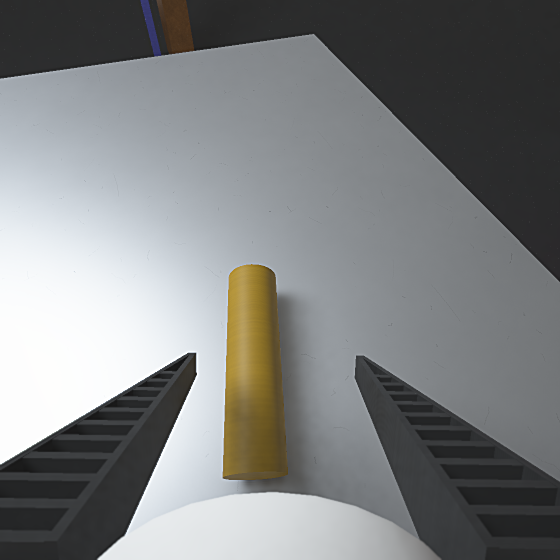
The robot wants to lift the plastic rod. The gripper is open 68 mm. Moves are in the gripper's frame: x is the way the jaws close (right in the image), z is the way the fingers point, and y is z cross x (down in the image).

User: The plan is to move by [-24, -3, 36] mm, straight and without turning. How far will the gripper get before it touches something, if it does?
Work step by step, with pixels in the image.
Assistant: Path of the gripper's tip: [276, 365] to [230, 331]
Height above the table: 44 mm to 21 mm
Nothing is in the way.
Answer: All the way
